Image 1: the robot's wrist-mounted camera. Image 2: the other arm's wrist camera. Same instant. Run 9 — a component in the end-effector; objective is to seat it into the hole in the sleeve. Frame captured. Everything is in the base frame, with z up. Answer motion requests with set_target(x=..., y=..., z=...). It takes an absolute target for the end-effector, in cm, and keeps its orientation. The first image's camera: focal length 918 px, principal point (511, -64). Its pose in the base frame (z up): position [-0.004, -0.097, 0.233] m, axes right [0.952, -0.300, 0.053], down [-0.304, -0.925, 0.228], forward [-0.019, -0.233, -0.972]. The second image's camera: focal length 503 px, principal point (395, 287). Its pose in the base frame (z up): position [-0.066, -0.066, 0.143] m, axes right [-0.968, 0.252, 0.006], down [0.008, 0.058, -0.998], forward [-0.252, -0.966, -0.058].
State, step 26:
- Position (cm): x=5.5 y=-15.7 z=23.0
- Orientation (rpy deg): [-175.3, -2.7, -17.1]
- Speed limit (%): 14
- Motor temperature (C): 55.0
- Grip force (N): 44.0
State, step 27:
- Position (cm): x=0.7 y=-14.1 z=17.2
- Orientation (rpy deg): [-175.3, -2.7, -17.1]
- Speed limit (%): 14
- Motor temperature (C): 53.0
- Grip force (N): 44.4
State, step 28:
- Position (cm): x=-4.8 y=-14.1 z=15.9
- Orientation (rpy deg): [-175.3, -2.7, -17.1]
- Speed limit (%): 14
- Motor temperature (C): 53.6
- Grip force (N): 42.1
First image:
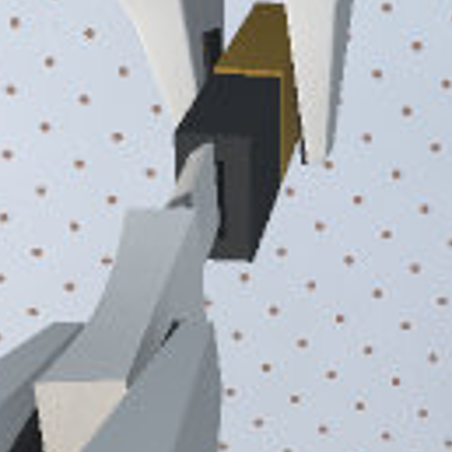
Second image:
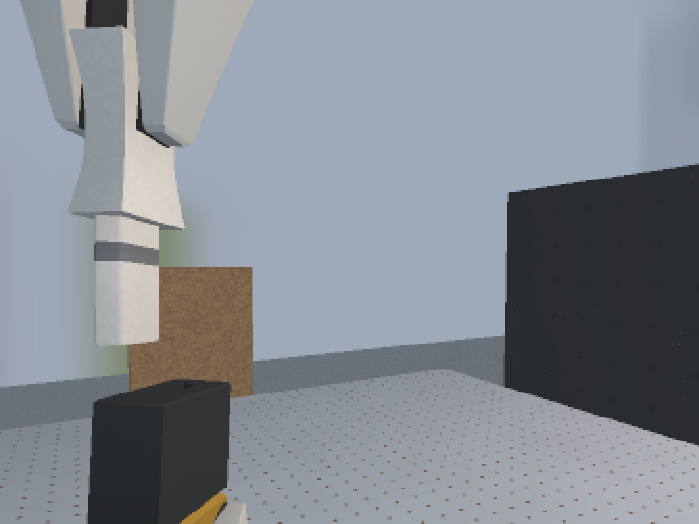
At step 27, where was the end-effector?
x=0.7 y=-14.1 z=17.2
